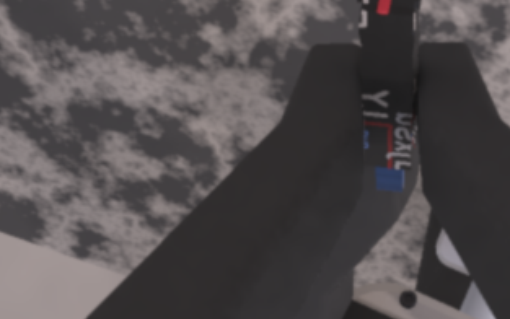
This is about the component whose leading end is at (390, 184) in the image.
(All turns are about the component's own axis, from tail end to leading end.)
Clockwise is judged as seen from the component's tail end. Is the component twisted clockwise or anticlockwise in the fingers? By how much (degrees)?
8.7 degrees clockwise
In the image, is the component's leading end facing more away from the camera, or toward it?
away
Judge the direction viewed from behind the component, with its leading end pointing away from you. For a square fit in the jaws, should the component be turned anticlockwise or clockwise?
anticlockwise
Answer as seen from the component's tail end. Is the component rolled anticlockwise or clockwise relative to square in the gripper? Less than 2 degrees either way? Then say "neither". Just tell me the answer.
clockwise
